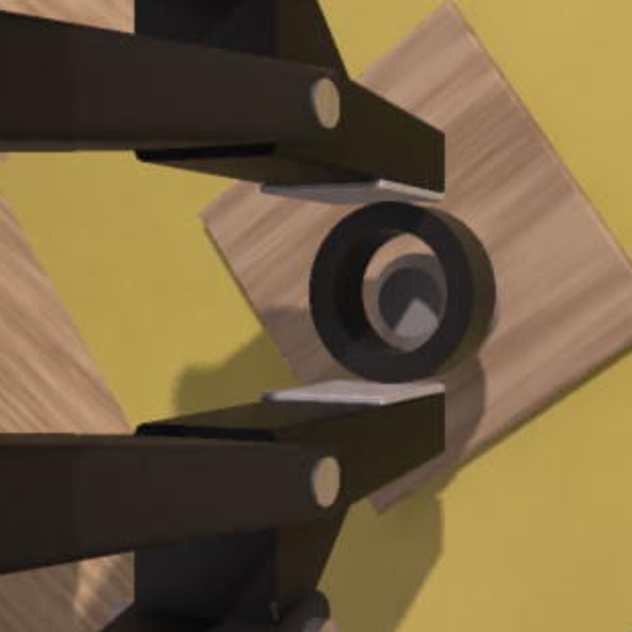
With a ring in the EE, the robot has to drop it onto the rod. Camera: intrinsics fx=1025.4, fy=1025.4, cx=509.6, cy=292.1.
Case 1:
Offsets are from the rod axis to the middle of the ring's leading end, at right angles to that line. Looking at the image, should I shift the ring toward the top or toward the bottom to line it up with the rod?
Shift it toward the bottom of the image.
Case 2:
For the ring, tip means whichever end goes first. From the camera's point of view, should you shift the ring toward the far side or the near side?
The far side
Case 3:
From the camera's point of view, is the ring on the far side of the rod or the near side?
The near side
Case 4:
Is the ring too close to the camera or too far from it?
Too close
